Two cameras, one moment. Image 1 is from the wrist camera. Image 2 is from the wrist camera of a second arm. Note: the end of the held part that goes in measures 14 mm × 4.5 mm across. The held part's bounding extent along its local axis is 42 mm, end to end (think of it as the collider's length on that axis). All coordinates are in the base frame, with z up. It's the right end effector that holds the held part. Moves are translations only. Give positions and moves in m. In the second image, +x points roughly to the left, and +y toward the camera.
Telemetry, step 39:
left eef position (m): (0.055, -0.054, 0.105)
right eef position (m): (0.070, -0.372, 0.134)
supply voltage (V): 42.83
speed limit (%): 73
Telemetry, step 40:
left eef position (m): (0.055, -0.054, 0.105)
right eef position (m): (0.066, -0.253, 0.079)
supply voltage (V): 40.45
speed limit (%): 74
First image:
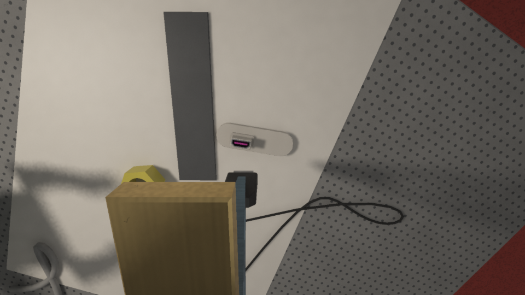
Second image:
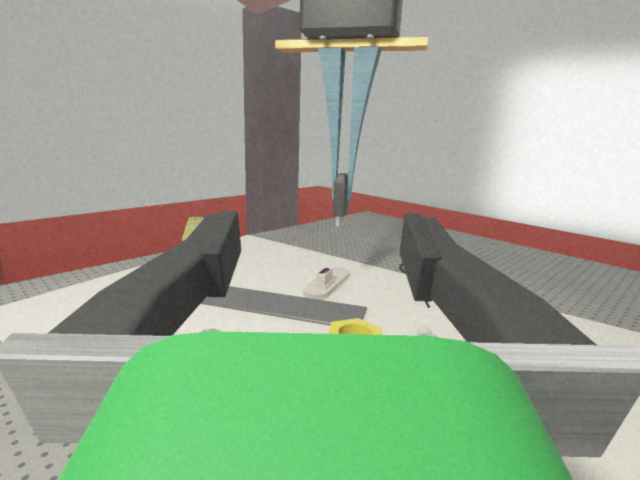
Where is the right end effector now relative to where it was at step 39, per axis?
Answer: (-0.004, 0.119, -0.055)
